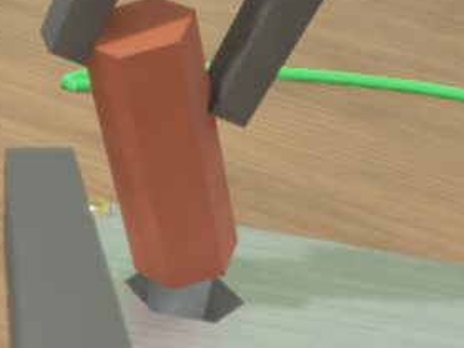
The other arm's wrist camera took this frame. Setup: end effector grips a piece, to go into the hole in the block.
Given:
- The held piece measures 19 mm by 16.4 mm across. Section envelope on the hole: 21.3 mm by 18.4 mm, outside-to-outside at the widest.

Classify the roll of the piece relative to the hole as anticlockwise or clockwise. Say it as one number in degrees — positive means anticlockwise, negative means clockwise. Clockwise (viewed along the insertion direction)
14
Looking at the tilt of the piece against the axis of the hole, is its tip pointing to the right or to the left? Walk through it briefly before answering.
Tip at (186, 255)
30 mm back along its center line: (156, 115)
If it were straight, that would be at (219, 97)
The difference has a component of 57.5 px to the left
At about 6.07 px/mm, that's 57.5 / 6.07 = 9.5 mm
Its back end leans asin(9.5 / 30) = 18° that way, so its tip points to the right
Answer: Right
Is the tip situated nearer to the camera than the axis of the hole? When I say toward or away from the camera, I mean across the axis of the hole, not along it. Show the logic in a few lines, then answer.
Tip at (186, 255), hole at (184, 292)
Gap along the axis ≈ 3.8 mm
Pushed straight in, it lands at (182, 274)
Its miss has a component of 17.2 px further from the camera
Scale that way ≈ 2.57 px/mm
Offset = 17.2 / 2.57 = 6.7 mm
Answer: No
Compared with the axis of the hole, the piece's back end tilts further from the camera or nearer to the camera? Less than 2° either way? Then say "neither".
Nearer
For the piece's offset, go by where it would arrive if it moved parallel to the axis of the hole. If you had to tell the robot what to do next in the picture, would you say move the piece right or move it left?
I'd say move it right.
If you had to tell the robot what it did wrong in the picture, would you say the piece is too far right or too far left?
I'd say it's too far left.
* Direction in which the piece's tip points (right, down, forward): [0.25, 0.80, 0.54]
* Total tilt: 24°
